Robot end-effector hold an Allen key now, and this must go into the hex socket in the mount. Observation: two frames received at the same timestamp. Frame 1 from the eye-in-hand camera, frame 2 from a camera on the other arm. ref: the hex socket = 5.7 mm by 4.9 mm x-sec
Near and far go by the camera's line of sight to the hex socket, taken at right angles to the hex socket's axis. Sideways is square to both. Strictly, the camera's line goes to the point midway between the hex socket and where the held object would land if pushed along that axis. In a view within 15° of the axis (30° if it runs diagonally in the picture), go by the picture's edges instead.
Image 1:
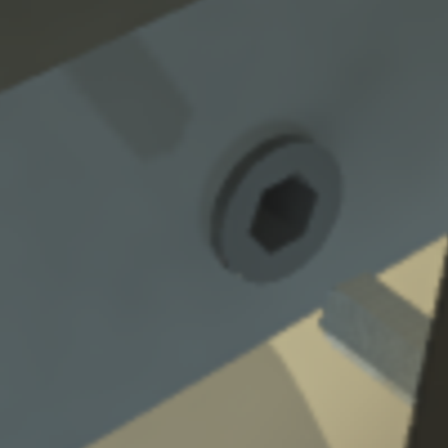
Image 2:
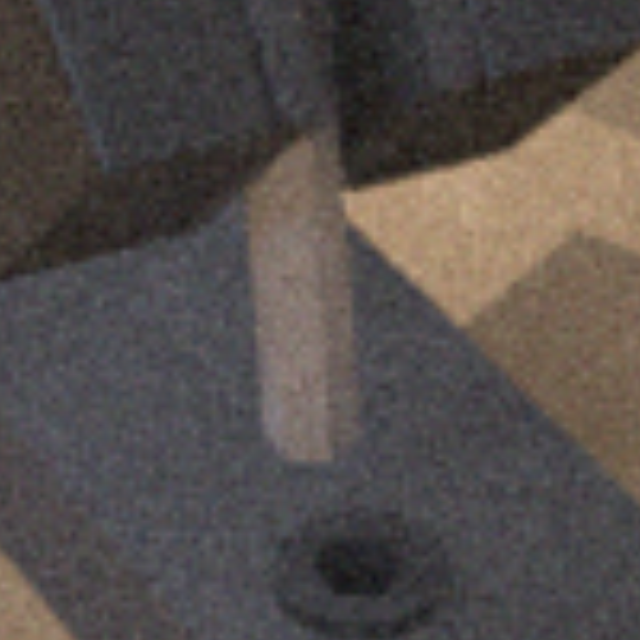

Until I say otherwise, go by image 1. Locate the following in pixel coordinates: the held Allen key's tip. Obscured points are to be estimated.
(346, 306)
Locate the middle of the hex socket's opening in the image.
(283, 213)
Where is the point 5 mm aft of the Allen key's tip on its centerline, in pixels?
(400, 346)
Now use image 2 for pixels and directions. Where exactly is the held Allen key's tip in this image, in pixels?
(312, 437)
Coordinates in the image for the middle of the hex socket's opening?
(361, 565)
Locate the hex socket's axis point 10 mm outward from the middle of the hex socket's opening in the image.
(360, 420)
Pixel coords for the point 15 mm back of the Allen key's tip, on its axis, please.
(295, 213)
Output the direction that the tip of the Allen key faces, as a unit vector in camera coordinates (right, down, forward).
[0.09, 0.78, 0.62]
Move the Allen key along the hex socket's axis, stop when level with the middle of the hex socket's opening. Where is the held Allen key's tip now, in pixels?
(314, 558)
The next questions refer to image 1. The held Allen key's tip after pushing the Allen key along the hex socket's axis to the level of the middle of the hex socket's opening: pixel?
(263, 250)
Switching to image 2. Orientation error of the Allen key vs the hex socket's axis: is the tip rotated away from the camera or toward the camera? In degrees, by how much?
Away, 1 deg
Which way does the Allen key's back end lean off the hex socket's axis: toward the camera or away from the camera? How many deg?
Toward, 1 deg
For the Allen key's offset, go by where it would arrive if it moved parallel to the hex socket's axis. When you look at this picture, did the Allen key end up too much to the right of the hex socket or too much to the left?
left
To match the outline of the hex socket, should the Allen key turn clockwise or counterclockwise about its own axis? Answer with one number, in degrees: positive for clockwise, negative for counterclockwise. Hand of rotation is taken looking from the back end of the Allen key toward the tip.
-6
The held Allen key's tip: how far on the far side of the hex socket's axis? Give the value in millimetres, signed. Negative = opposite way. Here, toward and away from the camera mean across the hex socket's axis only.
0.7
